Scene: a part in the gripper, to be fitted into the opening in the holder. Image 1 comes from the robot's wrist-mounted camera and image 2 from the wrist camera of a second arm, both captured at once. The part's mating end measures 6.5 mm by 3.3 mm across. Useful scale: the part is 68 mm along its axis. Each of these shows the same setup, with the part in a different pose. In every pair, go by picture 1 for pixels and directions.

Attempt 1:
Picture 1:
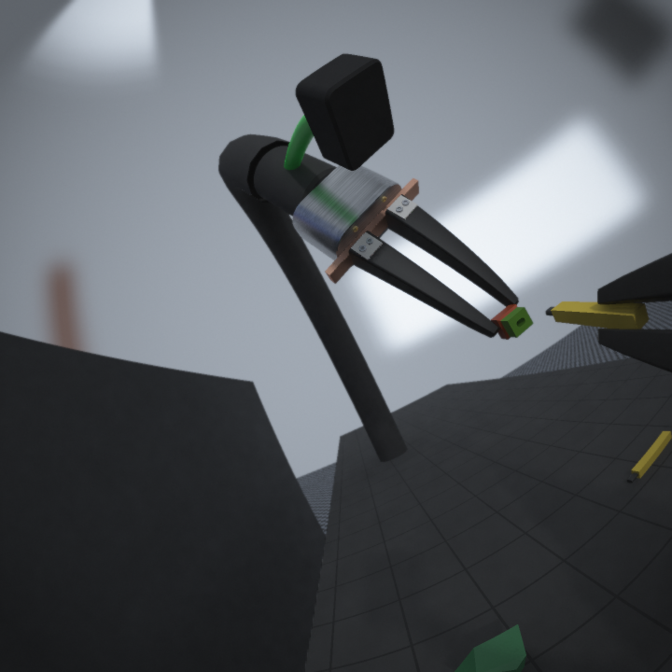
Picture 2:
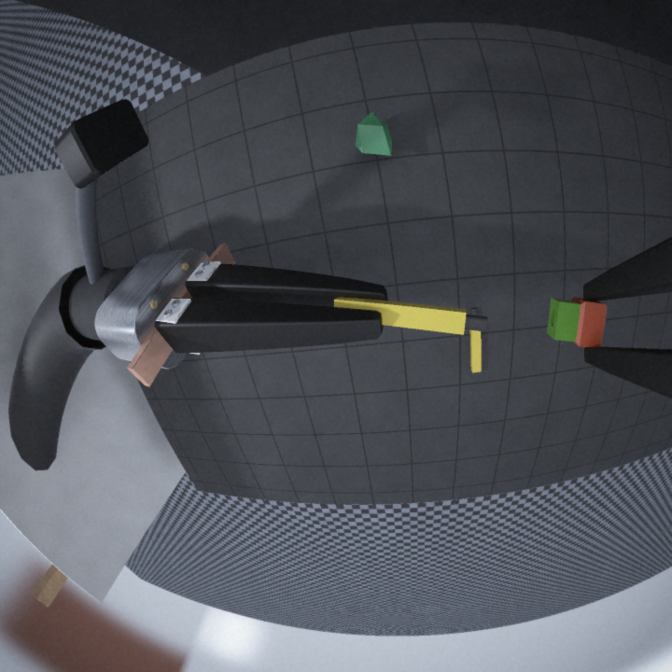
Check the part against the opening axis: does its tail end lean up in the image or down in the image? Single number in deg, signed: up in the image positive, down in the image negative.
-2

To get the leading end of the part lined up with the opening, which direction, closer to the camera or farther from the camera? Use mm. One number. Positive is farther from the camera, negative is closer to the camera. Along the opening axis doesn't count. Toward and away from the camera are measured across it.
-1.0

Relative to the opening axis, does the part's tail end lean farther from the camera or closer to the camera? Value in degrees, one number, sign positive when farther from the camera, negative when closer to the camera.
0

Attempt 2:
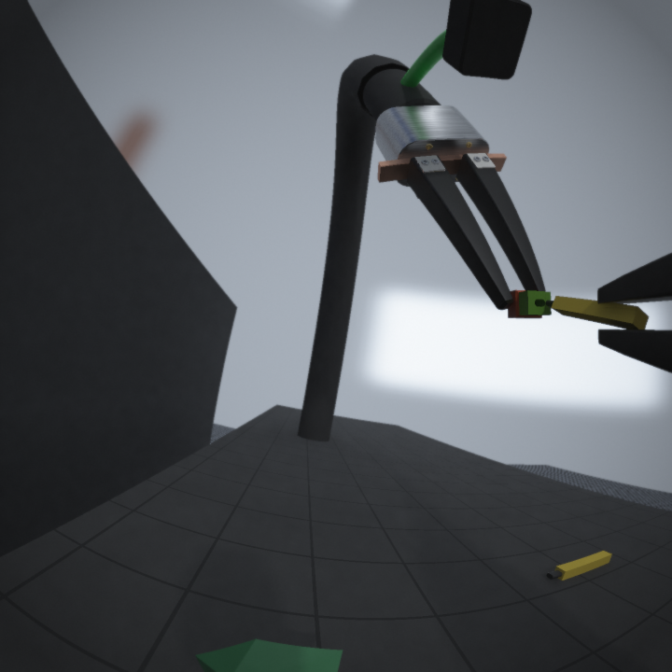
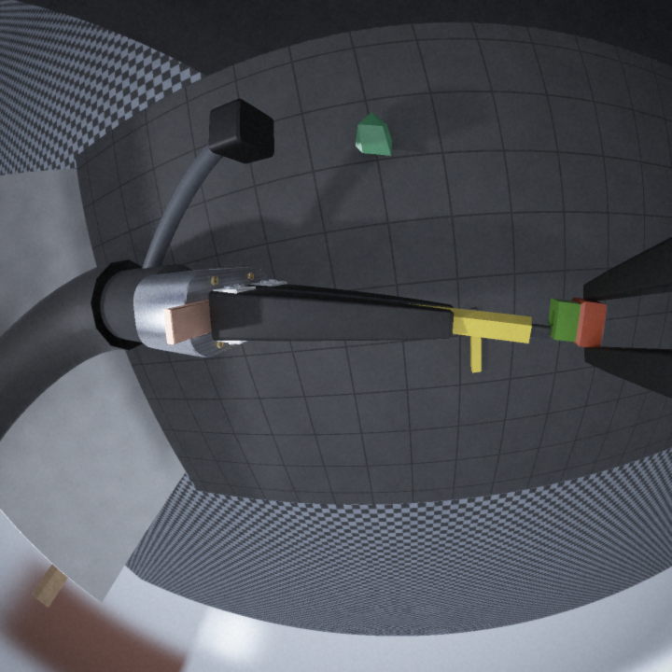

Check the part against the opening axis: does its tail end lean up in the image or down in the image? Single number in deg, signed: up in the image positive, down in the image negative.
-8

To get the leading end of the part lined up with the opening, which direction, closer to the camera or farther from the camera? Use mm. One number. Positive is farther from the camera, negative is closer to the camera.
-6.5

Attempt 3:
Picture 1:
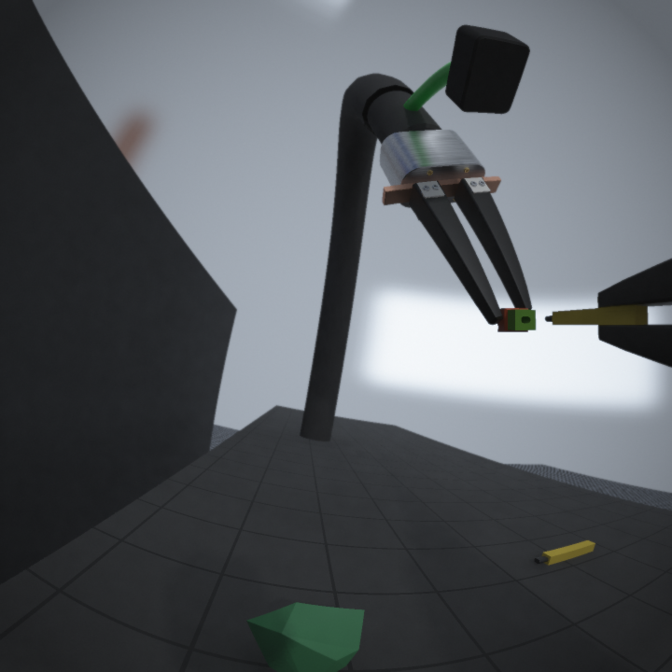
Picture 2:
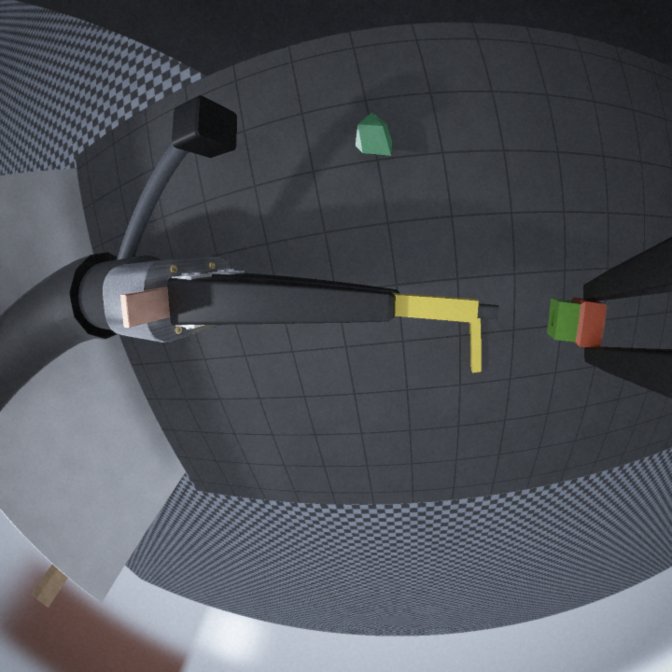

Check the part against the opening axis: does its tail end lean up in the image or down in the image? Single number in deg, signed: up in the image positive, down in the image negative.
0

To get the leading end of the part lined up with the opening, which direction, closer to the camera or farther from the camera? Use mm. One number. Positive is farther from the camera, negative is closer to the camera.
0.0

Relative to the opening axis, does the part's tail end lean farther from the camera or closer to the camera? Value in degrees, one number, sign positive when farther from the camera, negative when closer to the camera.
0

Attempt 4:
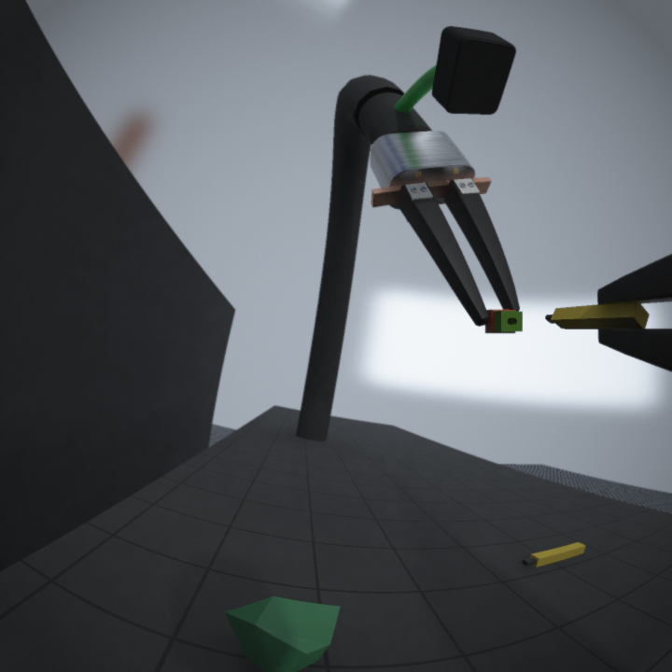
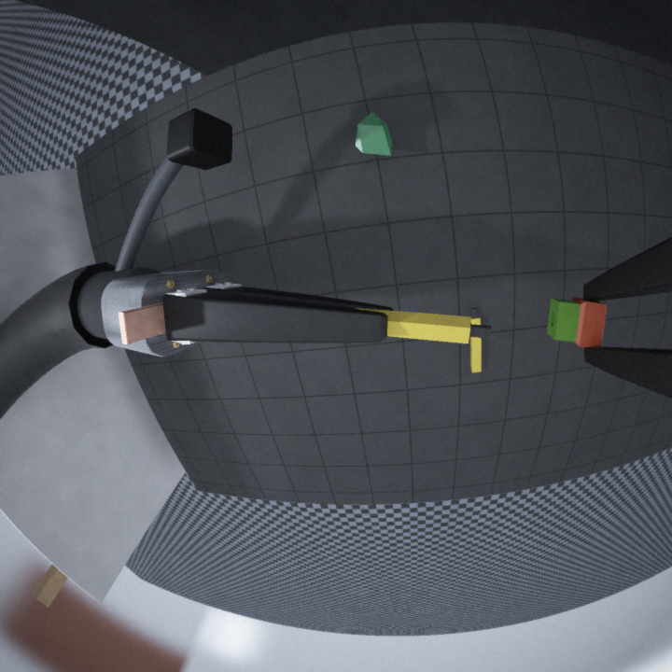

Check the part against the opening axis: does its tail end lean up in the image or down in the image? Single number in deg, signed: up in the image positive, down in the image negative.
0

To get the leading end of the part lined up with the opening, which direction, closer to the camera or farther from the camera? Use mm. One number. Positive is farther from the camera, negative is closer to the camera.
-8.8

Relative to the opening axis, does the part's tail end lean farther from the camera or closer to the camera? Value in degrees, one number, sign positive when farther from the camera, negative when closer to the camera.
0

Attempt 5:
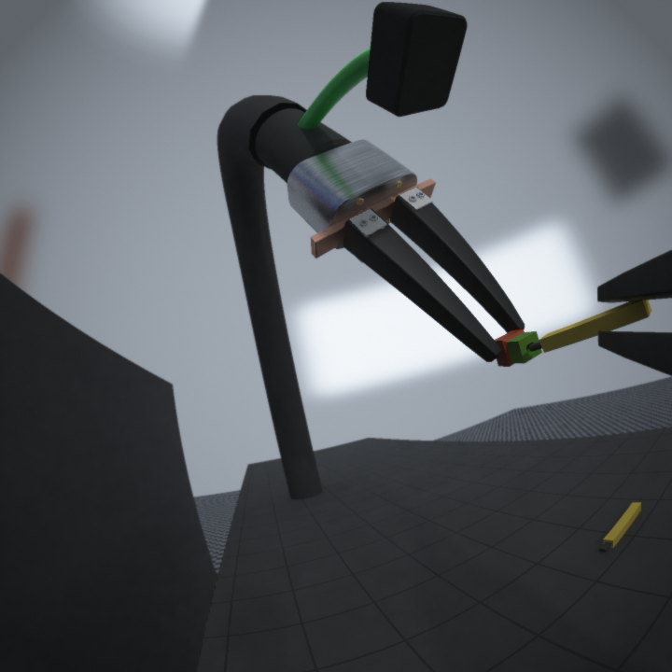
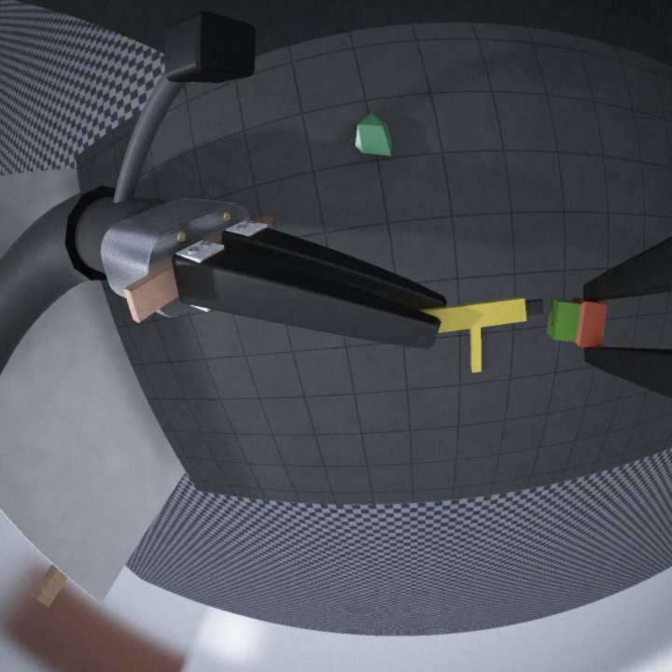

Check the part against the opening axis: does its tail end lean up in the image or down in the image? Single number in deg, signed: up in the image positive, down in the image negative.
12

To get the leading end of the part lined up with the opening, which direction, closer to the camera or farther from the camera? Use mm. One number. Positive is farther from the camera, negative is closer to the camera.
5.1

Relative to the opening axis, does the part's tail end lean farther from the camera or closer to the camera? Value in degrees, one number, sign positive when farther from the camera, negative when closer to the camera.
7
